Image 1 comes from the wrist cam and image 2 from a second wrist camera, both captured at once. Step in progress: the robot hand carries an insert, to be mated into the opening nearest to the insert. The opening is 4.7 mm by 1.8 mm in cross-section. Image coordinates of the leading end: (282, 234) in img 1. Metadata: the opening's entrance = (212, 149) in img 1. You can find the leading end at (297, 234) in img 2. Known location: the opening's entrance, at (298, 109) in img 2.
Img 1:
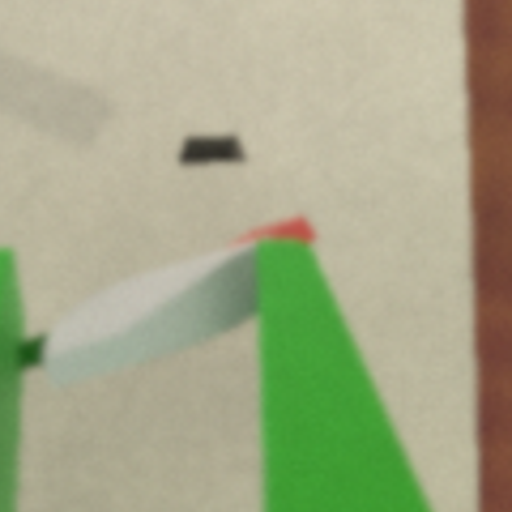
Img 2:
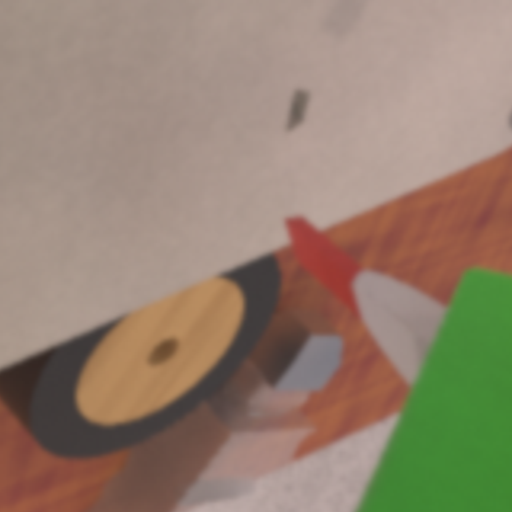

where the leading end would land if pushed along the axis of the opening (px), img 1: (273, 241)
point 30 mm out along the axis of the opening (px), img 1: (231, 87)
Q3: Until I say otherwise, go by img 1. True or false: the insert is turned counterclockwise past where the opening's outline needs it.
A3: True
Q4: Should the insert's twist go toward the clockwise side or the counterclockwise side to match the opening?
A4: clockwise
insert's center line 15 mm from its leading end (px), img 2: (401, 327)
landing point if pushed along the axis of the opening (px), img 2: (230, 167)
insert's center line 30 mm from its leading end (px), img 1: (129, 332)
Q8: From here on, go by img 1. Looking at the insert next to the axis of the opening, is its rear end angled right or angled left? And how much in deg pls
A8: left, 17°
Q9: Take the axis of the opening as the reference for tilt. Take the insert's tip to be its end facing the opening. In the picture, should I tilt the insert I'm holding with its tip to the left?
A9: Yes
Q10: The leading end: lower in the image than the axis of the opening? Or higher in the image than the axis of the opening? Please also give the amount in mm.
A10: lower, 6.1 mm
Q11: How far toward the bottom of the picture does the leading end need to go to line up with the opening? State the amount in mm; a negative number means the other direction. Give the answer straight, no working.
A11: -6.1
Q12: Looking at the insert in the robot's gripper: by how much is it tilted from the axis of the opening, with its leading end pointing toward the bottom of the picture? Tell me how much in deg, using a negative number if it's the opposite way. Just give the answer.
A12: -12
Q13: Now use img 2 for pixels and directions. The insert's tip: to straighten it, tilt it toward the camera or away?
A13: Toward, by 21°.
